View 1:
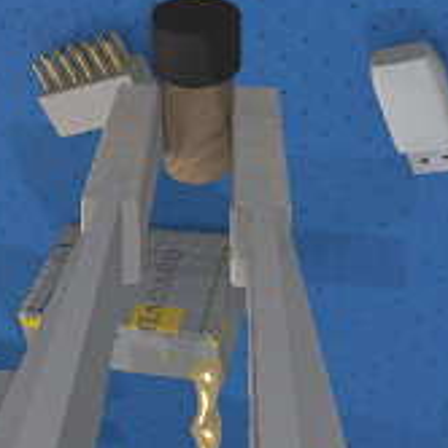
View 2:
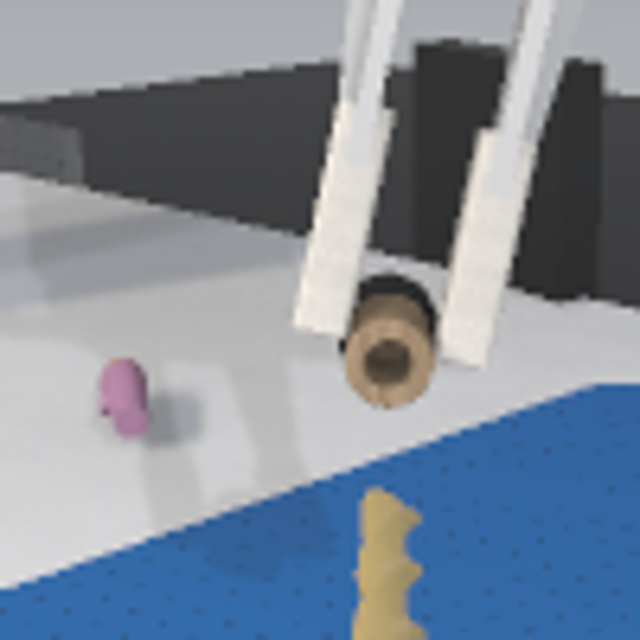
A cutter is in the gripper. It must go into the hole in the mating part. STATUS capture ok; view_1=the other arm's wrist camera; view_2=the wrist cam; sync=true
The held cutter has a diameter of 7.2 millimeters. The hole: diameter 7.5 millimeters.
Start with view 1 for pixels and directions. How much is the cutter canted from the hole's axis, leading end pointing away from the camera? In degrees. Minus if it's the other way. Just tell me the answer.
-0.7
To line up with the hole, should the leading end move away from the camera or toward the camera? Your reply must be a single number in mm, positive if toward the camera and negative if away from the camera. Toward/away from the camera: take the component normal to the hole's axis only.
4.2
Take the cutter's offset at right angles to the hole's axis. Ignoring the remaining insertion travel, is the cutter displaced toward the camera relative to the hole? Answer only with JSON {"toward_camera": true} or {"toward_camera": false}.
{"toward_camera": false}
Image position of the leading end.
(205,365)
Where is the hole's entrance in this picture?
(198,162)
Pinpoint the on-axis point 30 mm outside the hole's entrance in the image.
(199,281)
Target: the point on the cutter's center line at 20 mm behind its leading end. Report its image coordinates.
(205,427)
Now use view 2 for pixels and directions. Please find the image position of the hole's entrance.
(389,365)
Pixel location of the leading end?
(390,509)
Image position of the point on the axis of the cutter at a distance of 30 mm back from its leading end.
(389,599)
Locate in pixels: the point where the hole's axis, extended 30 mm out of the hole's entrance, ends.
(390,414)
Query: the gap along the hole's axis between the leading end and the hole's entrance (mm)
58.8 mm
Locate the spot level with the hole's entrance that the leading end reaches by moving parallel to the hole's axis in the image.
(388,393)
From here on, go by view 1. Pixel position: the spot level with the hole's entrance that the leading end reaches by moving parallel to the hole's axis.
(203,149)
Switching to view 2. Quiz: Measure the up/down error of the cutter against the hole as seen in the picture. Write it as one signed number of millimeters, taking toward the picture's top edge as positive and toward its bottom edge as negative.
-4.3 mm
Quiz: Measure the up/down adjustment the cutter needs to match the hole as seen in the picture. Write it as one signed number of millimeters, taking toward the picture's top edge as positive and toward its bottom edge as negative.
+4.3 mm
